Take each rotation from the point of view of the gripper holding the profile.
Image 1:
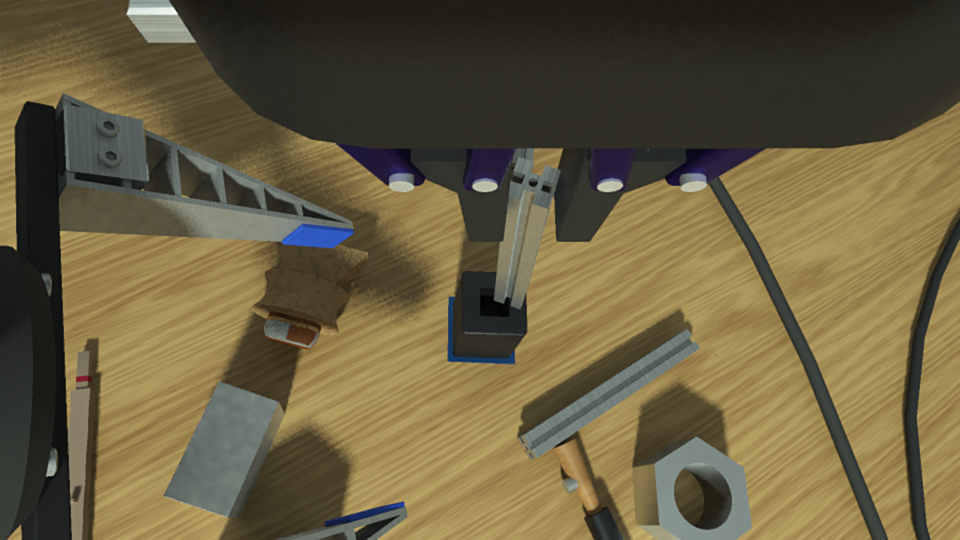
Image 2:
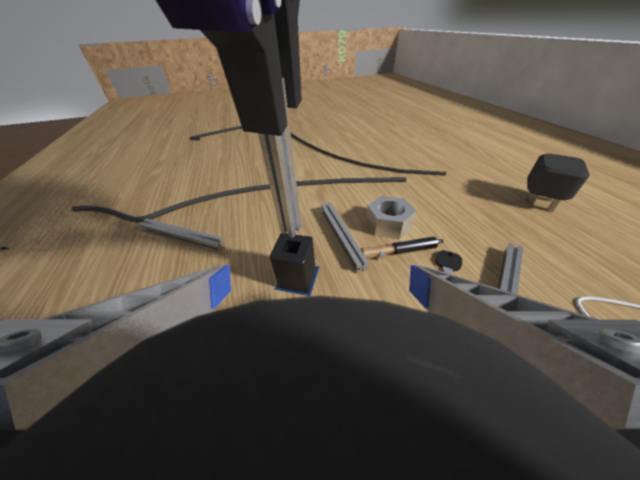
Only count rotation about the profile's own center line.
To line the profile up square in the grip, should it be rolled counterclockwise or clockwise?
Counterclockwise
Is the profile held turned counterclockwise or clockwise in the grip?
Clockwise
